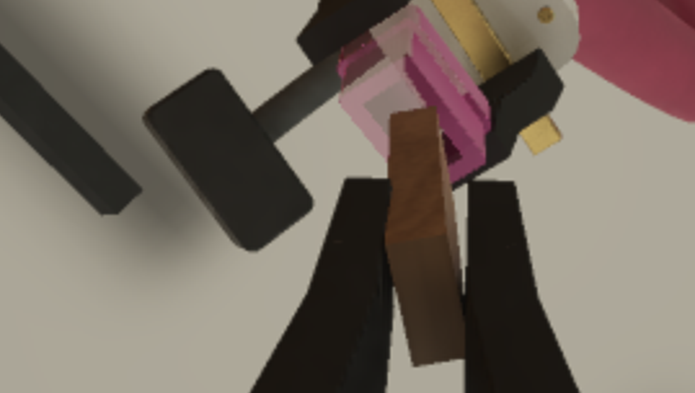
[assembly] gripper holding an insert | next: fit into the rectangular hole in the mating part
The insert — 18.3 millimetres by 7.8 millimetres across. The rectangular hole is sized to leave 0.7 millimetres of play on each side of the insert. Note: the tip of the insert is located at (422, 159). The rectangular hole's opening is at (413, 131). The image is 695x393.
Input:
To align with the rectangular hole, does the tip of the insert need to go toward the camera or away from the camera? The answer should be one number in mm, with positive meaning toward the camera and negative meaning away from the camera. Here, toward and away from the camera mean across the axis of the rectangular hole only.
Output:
-3
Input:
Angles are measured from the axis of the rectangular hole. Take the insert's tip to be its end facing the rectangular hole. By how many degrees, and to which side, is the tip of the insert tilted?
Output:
1.6° to the left
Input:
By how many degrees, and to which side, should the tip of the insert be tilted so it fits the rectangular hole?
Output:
1.6° to the right
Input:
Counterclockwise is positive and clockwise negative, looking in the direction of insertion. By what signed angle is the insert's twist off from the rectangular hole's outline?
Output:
-24.4°
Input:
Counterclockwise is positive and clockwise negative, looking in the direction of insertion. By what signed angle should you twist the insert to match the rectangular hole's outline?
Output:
+24.4°
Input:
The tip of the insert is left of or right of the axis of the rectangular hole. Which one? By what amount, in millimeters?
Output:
2 mm right
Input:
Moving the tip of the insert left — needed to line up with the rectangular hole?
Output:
yes
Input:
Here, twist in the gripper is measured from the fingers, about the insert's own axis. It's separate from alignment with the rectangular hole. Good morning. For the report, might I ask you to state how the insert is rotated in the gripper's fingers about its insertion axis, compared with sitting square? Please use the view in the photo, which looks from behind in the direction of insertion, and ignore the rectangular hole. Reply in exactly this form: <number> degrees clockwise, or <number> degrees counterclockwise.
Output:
10.9 degrees counterclockwise
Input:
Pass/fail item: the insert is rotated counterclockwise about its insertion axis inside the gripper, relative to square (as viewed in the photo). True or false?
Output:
True
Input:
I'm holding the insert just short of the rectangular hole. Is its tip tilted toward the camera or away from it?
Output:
Away from the camera.
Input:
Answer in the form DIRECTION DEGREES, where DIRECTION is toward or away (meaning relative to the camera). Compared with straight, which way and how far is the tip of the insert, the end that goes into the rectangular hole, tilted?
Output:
away 5.7
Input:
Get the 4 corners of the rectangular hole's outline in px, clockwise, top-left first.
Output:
(362, 104), (403, 78), (463, 157), (423, 181)
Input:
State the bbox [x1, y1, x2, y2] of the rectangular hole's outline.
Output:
[362, 78, 463, 181]
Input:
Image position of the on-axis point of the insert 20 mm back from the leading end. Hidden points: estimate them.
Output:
(425, 209)
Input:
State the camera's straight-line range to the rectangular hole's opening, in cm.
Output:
19.5 cm
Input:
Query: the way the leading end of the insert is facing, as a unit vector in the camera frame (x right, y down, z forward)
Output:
[-0.05, -0.38, 0.93]
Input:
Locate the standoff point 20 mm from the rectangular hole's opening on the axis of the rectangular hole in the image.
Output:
(411, 184)
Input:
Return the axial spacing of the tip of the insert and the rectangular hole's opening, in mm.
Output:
18
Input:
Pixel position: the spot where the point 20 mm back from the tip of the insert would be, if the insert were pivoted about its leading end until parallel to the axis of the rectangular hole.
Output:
(421, 221)
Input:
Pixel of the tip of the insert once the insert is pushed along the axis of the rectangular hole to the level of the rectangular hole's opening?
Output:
(424, 114)
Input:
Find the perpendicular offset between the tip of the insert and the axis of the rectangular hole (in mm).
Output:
4
